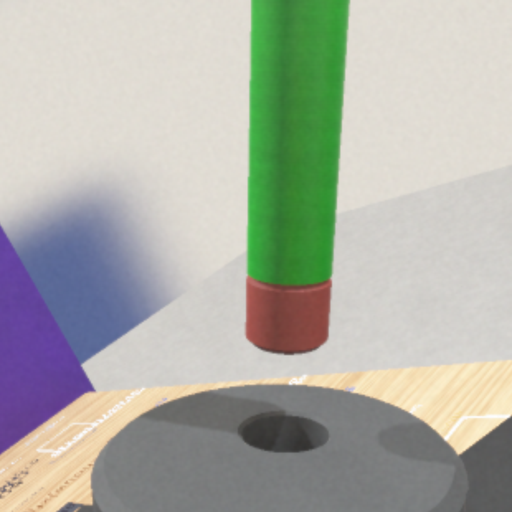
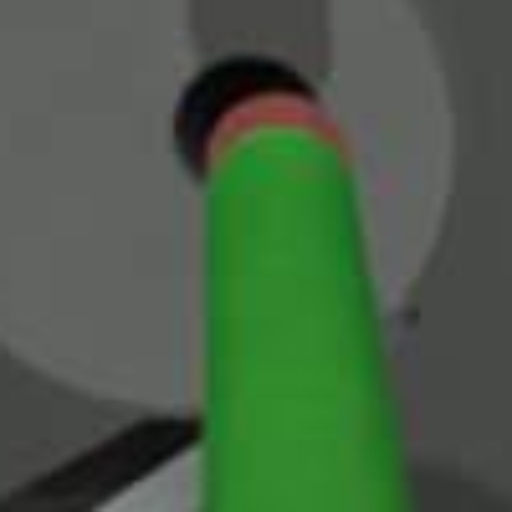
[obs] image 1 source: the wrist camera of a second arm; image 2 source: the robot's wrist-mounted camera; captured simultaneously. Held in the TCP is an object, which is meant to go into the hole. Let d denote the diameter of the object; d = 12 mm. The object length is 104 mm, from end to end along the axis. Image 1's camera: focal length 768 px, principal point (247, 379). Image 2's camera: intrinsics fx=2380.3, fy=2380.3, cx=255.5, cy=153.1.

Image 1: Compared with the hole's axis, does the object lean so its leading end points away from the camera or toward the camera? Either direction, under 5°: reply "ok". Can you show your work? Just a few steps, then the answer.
If it were straight, the object would be seen about 71° from end-on
It's seen about 69° from end-on
Its rear end leans 71 - 69 = 2° toward the camera, so its leading end points away from the camera
Answer: ok
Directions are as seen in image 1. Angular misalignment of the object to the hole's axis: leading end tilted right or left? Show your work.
Leading end at (286, 341)
30 mm back along its center line: (295, 125)
If it were straight, that would be at (288, 124)
The difference has a component of 6.5 px right
At about 7.72 px/mm, that's 6.5 / 7.72 = 0.8 mm
Its rear end leans asin(0.8 / 30) = 2° that way, so its leading end points left
Answer: left
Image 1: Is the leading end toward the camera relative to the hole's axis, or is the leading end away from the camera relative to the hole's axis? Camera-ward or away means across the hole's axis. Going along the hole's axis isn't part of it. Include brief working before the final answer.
Image 1: leading end at (286, 341), hole at (285, 430)
Image 2: leading end at (277, 159), hole at (248, 130)
Let g be the gap along the axis, d the offset away from image 1's camera, and s the offset to the right in image 1
s ≈ 0.1 mm
In image 1 it looks 12.8 mm out along the axis: 0.9 g + 0.44 d = 12.8
In image 2 it looks 2.2 mm across the axis (right is positive): 0.92 d + 0.39 s = 2.2
Solving: g = 13.1 mm, d = 2.3 mm
Answer: away
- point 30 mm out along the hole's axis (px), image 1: (287, 228)
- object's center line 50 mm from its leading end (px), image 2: (297, 406)
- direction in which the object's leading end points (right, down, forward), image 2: [-0.02, -0.31, 0.95]
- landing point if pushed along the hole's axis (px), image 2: (272, 118)
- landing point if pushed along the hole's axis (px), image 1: (285, 423)
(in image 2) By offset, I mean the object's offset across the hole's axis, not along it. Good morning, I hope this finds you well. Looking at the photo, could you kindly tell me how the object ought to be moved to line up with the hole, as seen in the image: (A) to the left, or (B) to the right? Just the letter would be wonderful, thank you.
A
